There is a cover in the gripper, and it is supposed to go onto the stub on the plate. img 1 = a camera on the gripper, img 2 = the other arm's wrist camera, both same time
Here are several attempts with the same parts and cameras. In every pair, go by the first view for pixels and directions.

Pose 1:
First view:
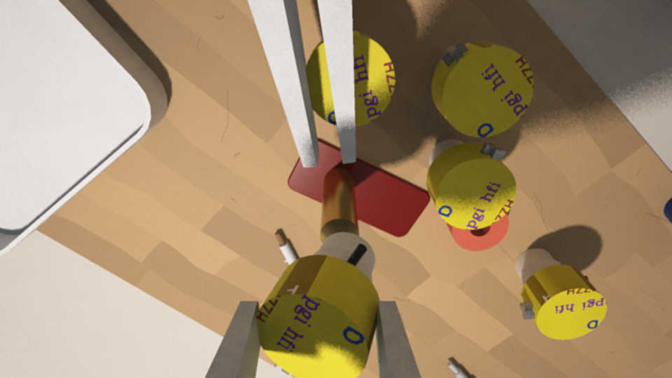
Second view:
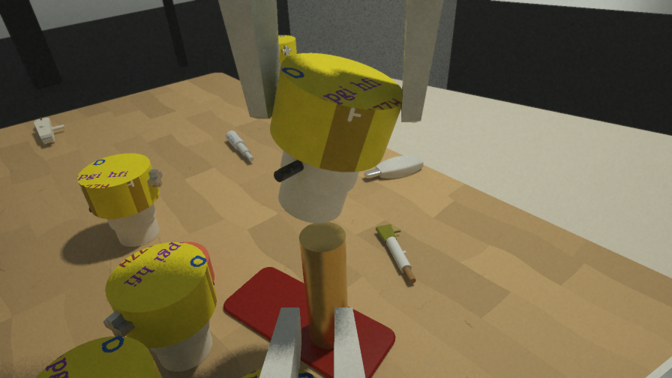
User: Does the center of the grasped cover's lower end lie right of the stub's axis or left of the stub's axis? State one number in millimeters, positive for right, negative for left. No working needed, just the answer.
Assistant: 3.5

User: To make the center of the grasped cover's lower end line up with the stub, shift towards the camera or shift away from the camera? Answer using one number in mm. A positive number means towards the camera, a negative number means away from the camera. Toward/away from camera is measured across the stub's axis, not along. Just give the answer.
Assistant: -0.5

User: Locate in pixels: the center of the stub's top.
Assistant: [339, 235]

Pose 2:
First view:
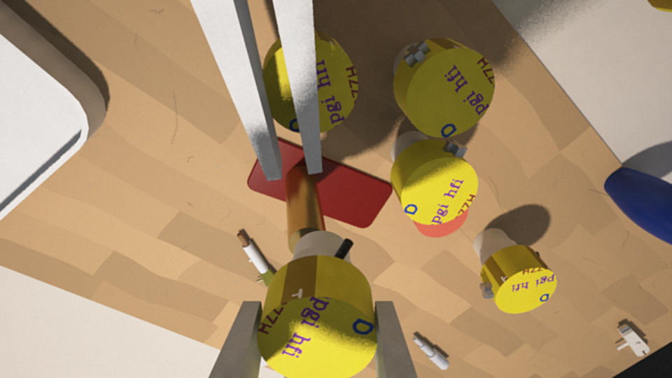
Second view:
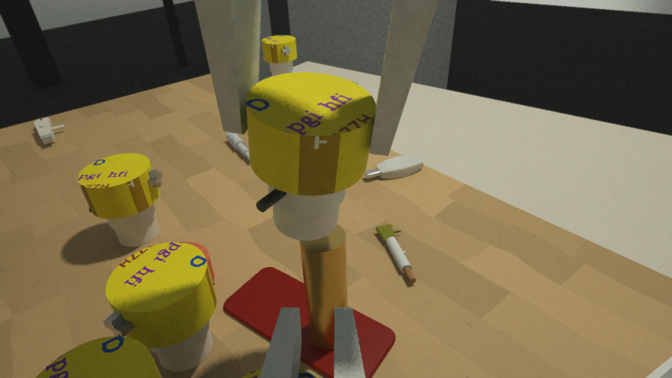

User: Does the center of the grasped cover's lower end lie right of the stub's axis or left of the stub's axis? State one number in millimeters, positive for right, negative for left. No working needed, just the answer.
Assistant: 5.4

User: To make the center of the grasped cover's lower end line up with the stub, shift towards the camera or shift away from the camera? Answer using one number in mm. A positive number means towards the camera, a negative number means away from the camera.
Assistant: -2.5

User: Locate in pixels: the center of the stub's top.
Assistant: [308, 243]

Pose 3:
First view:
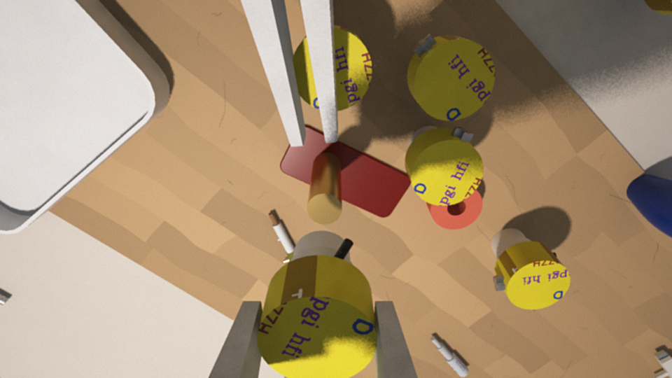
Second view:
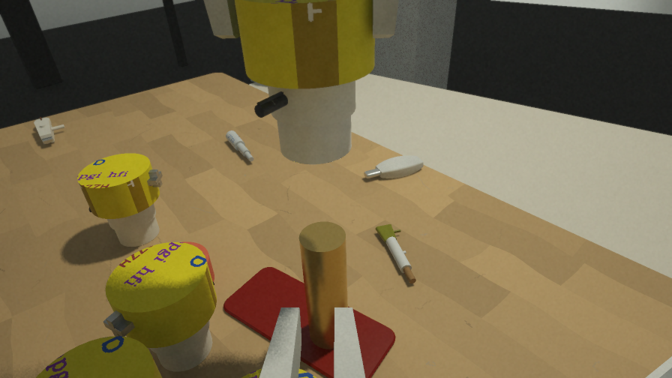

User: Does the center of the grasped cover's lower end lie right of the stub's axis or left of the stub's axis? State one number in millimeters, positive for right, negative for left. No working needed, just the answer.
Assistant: 0.0

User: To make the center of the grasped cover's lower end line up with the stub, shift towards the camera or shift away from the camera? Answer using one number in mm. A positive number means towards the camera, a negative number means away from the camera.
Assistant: 0.0

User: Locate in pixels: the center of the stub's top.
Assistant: [324, 209]
